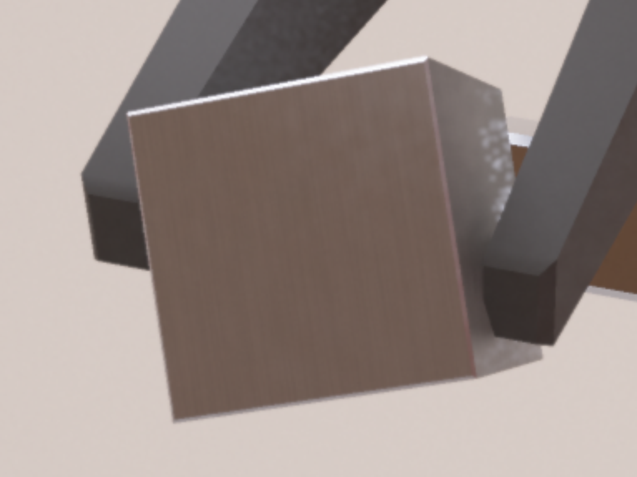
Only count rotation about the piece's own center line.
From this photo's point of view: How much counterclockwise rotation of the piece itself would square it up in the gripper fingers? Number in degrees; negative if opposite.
-19
